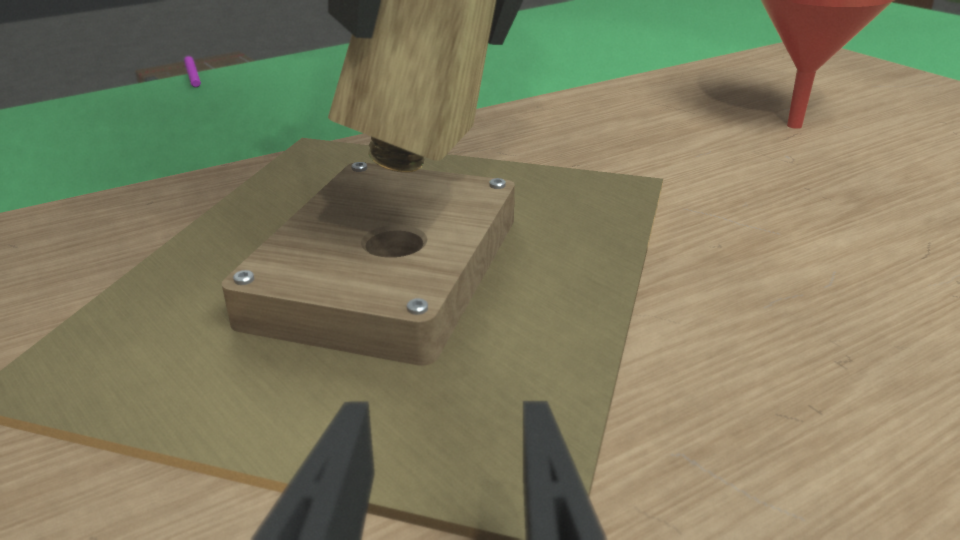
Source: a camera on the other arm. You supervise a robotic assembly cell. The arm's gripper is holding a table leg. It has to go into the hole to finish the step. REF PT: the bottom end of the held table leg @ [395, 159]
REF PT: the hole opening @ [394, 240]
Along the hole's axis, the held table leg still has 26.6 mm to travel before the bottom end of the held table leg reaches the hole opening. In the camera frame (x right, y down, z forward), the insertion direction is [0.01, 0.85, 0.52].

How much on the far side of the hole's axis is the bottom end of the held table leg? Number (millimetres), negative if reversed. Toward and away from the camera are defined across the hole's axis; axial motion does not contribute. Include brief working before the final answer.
Lower end at [395, 159], hole at [394, 240]
Gap along the axis ≈ 26.6 mm
Pushed straight in, it lands at [401, 242]
Its miss has a component of 2.2 px nearer to the camera
Scale that way ≈ 1.65 px/mm
Offset = 2.2 / 1.65 = 1.3 mm
Answer: -1.3
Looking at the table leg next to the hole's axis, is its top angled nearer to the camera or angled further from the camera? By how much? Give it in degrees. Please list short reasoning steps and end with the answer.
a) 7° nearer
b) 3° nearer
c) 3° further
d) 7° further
If it were straight, the table leg would be seen about 67° from end-on
It's seen about 64° from end-on
Its top leans 67 - 64 = 3° nearer to the camera, so its lower end points further from the camera
Answer: b
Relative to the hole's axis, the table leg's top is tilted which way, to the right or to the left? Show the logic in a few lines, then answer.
Lower end at [395, 159]
30 mm back along its center line: [419, 57]
If it were straight, that would be at [387, 51]
The difference has a component of 30.6 px to the right
At about 3.88 px/mm, that's 30.6 / 3.88 = 7.9 mm
Its top leans asin(7.9 / 30) = 15° that way, so its lower end points to the left
Answer: Right
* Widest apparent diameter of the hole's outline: 58 px
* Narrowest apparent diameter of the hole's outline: 28 px
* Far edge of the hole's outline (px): [393, 227]
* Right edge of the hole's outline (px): [423, 238]
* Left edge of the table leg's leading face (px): [369, 154]
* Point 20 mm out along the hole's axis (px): [389, 179]
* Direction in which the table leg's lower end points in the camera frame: [-0.26, 0.81, 0.53]
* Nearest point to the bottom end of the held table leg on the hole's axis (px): [388, 157]
